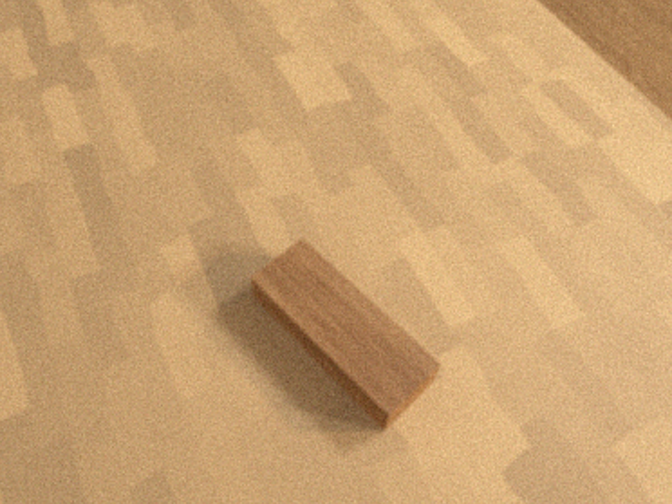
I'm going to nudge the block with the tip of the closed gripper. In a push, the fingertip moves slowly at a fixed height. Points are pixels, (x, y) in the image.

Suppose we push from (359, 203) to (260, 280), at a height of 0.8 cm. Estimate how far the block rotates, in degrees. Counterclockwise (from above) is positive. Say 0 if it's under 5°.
39
